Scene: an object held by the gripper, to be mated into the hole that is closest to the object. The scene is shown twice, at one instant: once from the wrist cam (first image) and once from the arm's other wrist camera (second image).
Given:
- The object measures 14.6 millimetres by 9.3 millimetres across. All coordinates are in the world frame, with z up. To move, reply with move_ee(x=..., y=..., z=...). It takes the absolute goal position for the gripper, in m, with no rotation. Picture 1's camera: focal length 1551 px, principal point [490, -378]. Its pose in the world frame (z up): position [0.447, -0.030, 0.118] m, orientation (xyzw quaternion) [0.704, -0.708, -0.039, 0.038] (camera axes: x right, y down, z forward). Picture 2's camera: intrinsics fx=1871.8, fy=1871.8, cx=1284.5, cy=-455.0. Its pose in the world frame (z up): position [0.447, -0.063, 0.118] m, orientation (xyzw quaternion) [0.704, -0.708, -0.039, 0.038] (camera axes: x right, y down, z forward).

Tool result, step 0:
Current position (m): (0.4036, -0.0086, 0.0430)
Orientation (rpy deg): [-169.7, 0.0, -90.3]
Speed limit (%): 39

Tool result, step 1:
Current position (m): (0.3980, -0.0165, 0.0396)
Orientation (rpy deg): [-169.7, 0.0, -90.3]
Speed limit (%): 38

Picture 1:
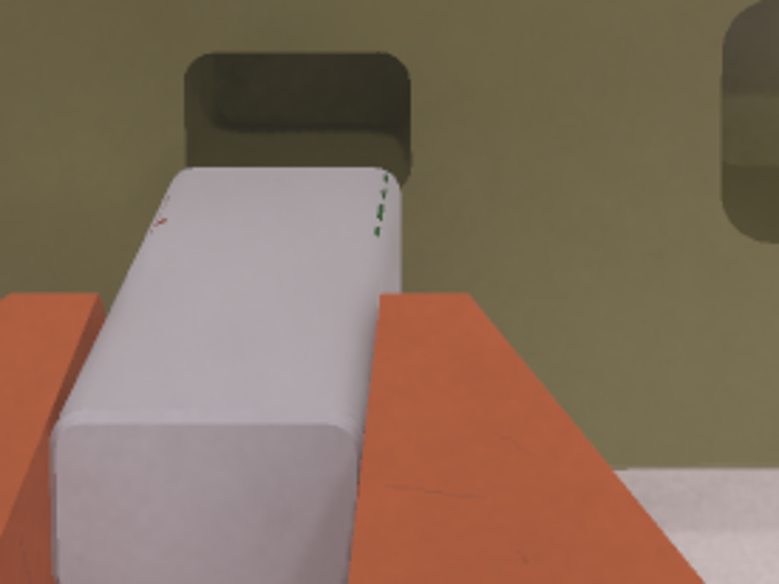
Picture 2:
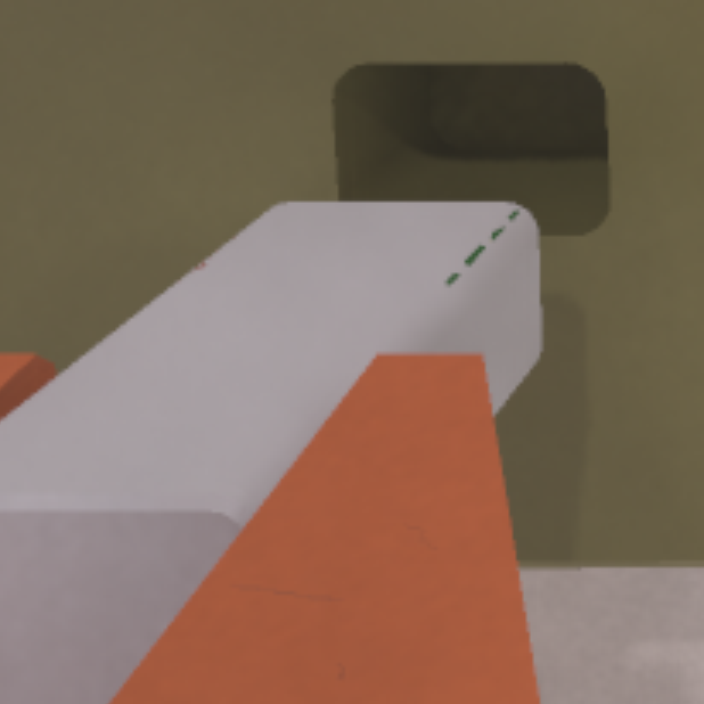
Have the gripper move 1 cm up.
move_ee(x=0.3980, y=-0.0165, z=0.0496)

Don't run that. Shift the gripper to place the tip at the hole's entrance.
move_ee(x=0.4012, y=-0.0162, z=0.0302)
